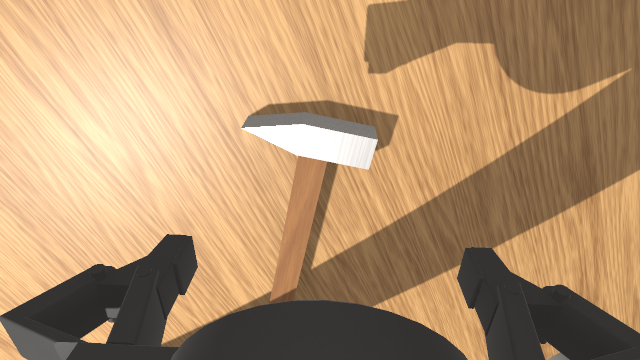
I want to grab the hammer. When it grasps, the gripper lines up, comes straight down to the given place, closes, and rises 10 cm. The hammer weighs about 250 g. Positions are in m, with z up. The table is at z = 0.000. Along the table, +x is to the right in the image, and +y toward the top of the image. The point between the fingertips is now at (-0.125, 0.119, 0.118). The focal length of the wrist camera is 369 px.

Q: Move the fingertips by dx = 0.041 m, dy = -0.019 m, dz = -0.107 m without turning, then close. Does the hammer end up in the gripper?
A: No.
